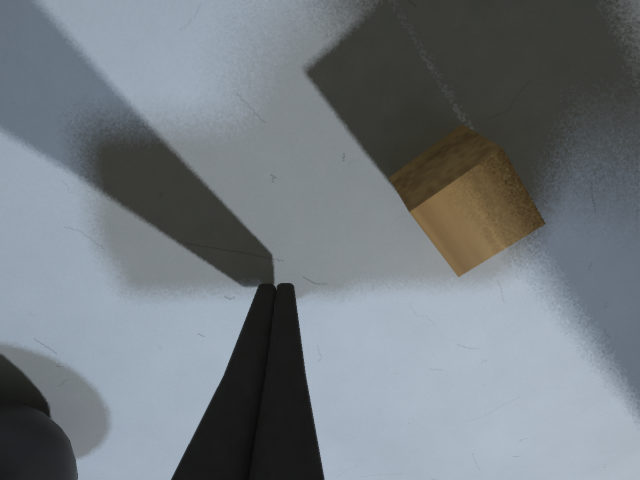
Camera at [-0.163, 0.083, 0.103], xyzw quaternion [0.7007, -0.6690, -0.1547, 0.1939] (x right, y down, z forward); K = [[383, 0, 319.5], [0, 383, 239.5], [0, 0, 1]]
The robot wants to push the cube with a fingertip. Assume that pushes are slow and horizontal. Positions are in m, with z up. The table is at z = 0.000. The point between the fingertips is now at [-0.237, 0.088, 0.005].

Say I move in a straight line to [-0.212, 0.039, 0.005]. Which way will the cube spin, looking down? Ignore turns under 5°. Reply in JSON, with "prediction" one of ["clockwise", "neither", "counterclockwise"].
{"prediction": "counterclockwise"}

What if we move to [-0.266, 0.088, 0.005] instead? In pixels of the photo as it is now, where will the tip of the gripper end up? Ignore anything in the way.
[276, 364]
